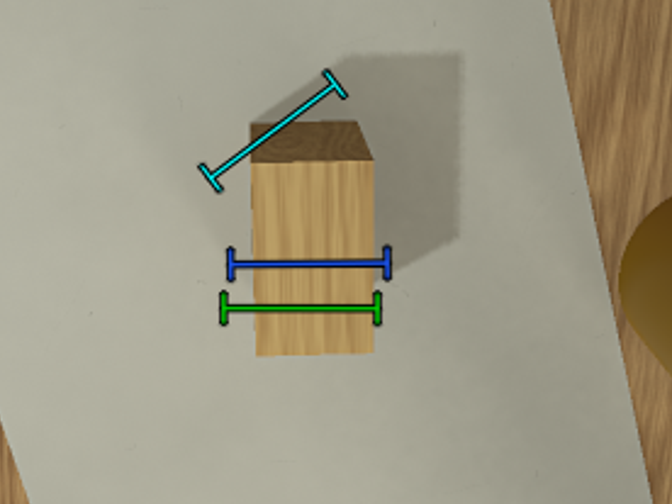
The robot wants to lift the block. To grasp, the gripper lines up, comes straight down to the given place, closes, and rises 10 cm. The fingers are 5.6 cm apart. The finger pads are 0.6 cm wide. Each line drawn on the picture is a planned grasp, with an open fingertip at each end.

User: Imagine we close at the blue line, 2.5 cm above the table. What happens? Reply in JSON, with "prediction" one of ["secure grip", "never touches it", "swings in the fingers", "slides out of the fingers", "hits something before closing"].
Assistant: {"prediction": "secure grip"}
